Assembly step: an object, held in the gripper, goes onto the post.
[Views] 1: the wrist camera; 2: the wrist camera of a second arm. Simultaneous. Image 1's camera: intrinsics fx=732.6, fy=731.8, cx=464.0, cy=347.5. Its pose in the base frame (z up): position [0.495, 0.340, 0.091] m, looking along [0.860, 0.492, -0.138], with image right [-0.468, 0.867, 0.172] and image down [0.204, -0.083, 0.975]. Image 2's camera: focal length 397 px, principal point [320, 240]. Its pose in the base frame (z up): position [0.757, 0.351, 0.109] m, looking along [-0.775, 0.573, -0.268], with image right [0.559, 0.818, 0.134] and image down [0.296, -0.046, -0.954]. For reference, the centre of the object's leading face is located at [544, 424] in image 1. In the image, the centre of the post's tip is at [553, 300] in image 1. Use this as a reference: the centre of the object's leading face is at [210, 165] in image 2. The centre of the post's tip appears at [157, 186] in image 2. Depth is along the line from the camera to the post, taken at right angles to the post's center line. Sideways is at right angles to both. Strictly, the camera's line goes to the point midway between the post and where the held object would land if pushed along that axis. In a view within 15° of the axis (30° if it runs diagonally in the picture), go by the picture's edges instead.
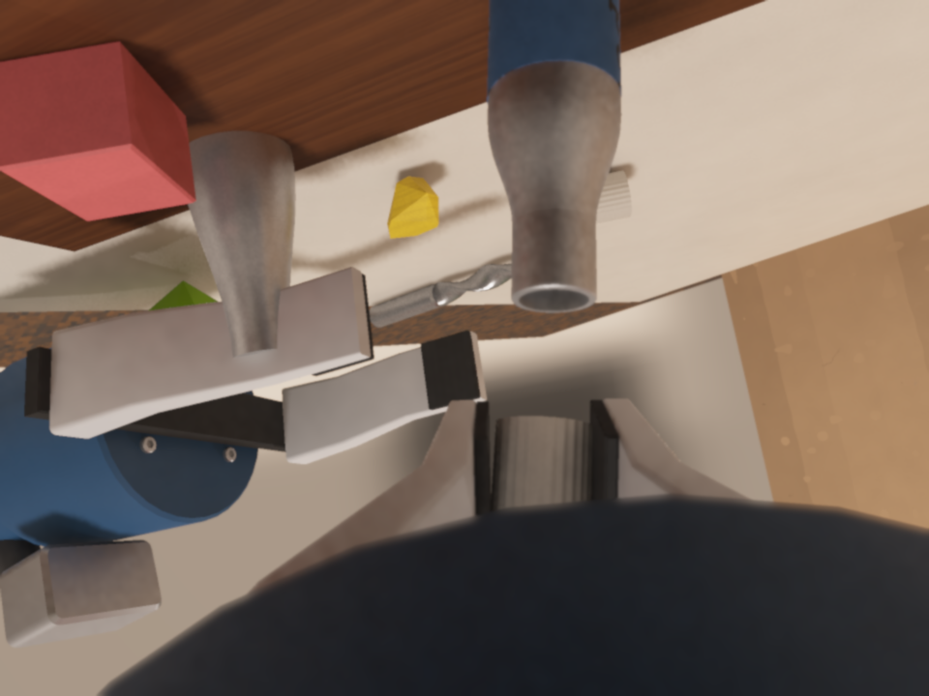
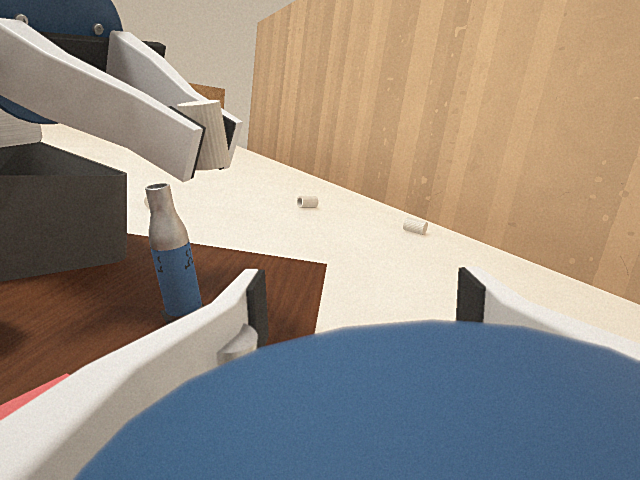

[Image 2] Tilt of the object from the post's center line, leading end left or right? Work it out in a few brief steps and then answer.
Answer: Leading end at [210, 165]
20 mm back along its center line: [201, 115]
If it were straight, that would be at [202, 114]
The difference has a component of 1.6 px left
At about 2.62 px/mm, that's 1.6 / 2.62 = 0.6 mm
Its back end leans asin(0.6 / 20) = 2° that way, so its leading end points right
Final answer: right
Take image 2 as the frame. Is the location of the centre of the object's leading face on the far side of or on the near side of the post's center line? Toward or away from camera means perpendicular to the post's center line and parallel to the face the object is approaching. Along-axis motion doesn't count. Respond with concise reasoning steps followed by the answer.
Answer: Image 2: leading end at [210, 165], post at [157, 186]
Image 1: leading end at [544, 424], post at [553, 300]
Let g be the gap along the axis, d the offset away from image 2's camera, and s the offset to the right in image 2
s ≈ 23.4 mm
In image 2 it looks 5.2 mm out along the axis: 0.97 g + 0.22 d - 0.01 s = 5.2
In image 1 it looks -1.6 mm across the axis (right is positive): 0.75 d + 0.66 s = -1.6
Solving: g = 10.8 mm, d = -22.7 mm
Final answer: near side
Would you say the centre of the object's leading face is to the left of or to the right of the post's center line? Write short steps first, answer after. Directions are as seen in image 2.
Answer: Leading end at [210, 165], post at [157, 186]
Gap along the axis ≈ 10.9 mm
Pushed straight on, it lands at [214, 190]
Its miss has a component of 55.6 px right
Scale that way ≈ 2.38 px/mm
Offset = 55.6 / 2.38 = 23.4 mm
Final answer: right
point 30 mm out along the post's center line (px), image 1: [554, 546]
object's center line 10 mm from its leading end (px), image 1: [541, 485]
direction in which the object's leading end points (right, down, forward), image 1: [0.07, -0.97, 0.24]
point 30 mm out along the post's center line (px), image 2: [142, 117]
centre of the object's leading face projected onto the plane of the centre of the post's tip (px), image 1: [544, 360]
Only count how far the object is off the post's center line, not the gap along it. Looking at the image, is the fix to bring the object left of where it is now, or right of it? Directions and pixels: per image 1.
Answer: The fix is to bring it right.
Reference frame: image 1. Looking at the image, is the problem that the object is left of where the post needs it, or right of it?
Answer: It's left of it.
